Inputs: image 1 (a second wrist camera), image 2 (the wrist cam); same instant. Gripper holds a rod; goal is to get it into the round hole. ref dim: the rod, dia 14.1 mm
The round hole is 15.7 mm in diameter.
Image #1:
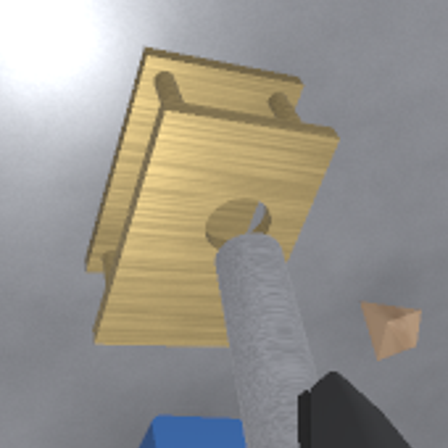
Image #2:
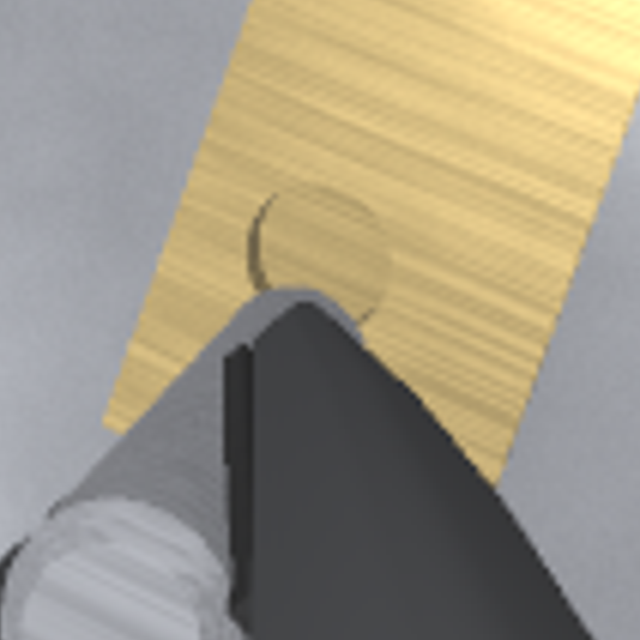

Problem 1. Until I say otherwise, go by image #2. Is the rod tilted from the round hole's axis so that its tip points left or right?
left
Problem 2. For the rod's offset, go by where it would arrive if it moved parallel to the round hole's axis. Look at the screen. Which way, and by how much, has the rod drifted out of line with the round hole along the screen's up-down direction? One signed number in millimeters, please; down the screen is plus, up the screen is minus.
+5.9 mm
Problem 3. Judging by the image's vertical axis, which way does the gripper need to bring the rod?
Up
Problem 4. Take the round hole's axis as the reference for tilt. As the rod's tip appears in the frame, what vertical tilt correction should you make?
Tip tilted up
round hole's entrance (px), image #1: (238, 225)
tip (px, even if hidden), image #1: (247, 251)
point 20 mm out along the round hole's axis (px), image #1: (261, 284)
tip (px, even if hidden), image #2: (297, 357)
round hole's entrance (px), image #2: (317, 258)
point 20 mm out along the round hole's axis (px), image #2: (267, 304)
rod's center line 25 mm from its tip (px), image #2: (251, 427)
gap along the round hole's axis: 15.7 mm
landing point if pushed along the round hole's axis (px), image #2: (334, 317)
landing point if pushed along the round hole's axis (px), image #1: (229, 206)
